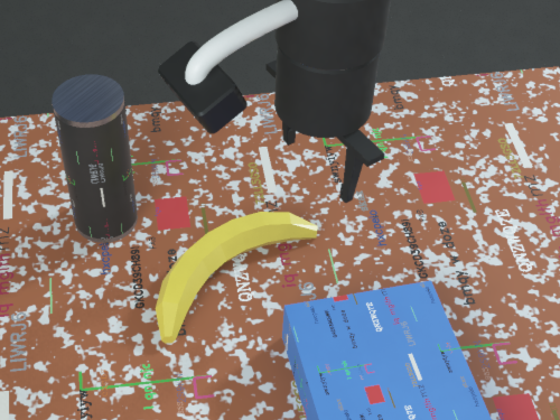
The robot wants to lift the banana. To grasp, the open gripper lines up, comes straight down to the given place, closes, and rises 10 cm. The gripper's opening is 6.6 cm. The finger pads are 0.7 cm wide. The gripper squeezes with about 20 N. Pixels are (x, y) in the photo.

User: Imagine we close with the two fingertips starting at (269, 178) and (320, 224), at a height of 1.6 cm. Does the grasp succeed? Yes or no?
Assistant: No
